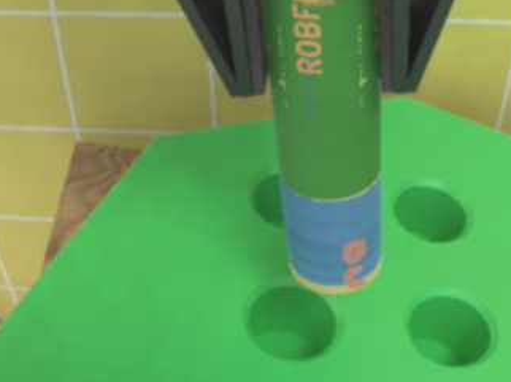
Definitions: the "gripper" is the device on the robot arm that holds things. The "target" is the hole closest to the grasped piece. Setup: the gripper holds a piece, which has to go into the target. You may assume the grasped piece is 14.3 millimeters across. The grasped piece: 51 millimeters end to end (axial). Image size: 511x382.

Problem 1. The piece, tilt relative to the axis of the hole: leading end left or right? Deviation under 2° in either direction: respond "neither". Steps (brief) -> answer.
Leading end at x=335, y=261
30 mm back along its center line: x=326, y=104
If it were straight, that would be at x=378, y=120
The difference has a component of 54.6 px left
At about 7.64 px/mm, that's 54.6 / 7.64 = 7.1 mm
Its tail end leans asin(7.1 / 30) = 14° that way, so its leading end points right
So: right

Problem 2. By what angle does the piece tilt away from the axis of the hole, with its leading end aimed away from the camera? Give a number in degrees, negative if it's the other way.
-2

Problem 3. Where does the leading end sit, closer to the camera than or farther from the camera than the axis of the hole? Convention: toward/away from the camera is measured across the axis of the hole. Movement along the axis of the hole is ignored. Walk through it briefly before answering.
Leading end at x=335, y=261, hole at x=293, y=317
Gap along the axis ≈ 12.8 mm
Pushed straight in, it lands at x=321, y=306
Its miss has a component of 18.1 px farther from the camera
Scale that way ≈ 4.83 px/mm
Offset = 18.1 / 4.83 = 3.7 mm
So: farther

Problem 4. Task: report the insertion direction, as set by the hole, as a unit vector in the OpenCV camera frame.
[-0.20, 0.79, 0.59]

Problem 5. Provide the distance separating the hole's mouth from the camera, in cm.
13.1 cm
